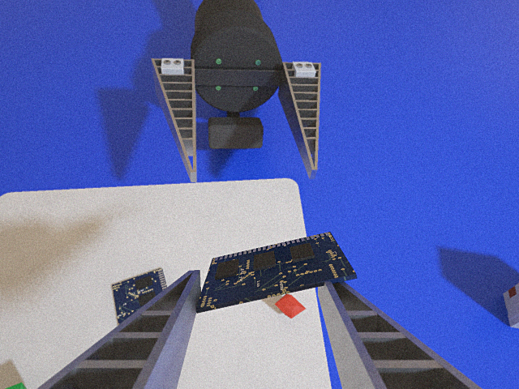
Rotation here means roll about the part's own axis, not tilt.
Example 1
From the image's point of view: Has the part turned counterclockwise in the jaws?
yes
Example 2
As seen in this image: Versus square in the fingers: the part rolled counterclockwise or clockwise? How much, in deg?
13 deg counterclockwise
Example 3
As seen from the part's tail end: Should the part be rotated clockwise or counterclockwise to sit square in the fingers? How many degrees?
13 deg clockwise
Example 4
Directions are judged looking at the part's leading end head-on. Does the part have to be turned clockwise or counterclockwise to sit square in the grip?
counterclockwise
